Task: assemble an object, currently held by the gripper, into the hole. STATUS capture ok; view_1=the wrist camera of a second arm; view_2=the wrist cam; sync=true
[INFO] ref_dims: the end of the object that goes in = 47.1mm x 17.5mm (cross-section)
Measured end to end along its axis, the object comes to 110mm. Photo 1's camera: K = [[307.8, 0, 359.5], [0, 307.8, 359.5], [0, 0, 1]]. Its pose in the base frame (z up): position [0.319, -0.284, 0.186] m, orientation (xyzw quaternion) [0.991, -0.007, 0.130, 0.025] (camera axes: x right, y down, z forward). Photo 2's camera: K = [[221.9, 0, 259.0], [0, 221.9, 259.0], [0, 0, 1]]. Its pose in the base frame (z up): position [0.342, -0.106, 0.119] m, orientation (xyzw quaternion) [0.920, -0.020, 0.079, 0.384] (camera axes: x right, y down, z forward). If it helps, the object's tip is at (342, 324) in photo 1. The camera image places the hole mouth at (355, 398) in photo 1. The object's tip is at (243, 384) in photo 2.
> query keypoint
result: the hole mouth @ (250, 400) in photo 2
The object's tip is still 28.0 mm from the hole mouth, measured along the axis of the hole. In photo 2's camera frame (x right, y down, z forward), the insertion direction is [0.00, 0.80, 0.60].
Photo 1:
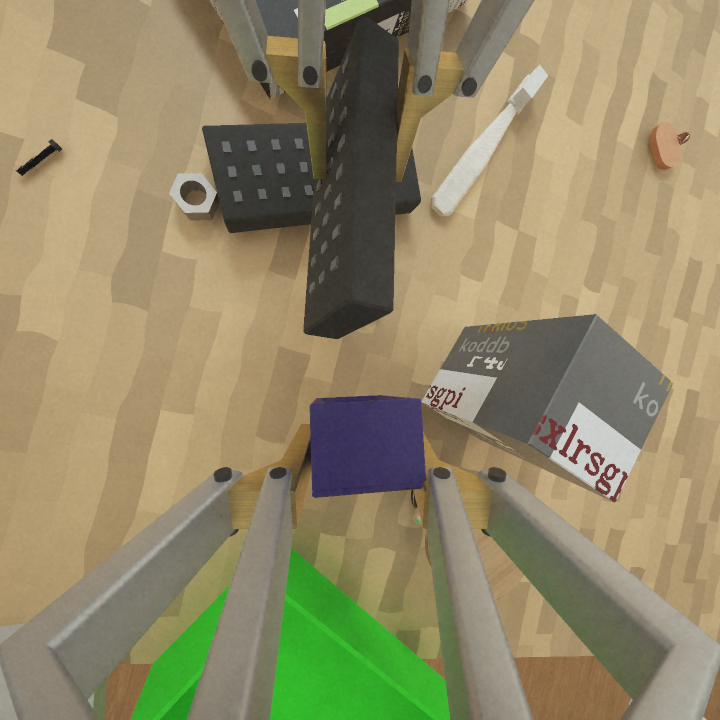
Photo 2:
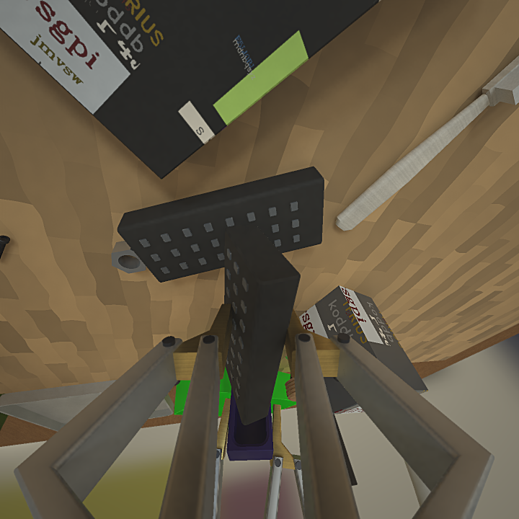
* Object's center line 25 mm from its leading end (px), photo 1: (345, 263)
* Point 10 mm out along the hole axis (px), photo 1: (354, 371)
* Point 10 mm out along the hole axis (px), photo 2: (250, 394)
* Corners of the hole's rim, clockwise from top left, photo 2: (237, 367), (264, 366), (267, 442), (233, 443)
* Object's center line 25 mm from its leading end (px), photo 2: (246, 363)
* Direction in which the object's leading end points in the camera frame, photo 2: [-0.09, 0.84, 0.54]
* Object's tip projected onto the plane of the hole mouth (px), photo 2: (245, 401)
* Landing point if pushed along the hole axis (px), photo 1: (345, 398)

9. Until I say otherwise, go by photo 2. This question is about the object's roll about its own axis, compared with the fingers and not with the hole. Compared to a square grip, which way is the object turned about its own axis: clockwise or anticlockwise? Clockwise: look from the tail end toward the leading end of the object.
Anticlockwise

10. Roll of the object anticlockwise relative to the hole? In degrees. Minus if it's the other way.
21

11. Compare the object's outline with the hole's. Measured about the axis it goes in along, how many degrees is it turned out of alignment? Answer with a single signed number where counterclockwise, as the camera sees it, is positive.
+21 degrees

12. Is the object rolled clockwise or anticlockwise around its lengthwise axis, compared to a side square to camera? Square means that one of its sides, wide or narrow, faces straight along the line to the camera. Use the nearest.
Anticlockwise

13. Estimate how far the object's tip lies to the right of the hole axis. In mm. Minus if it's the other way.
-4

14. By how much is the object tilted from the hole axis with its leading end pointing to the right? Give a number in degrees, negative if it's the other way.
-6

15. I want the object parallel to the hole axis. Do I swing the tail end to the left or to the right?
Left

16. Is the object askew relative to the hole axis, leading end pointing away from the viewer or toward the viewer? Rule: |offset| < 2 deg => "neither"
Toward

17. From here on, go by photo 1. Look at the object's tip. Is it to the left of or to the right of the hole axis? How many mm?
Left, 4 mm

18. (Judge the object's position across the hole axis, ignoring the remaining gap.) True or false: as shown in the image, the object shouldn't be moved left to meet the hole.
True
